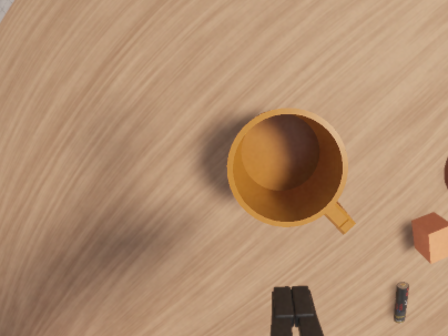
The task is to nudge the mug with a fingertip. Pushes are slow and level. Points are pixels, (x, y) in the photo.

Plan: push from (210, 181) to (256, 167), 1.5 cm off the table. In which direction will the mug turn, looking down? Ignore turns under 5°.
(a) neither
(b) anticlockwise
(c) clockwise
a
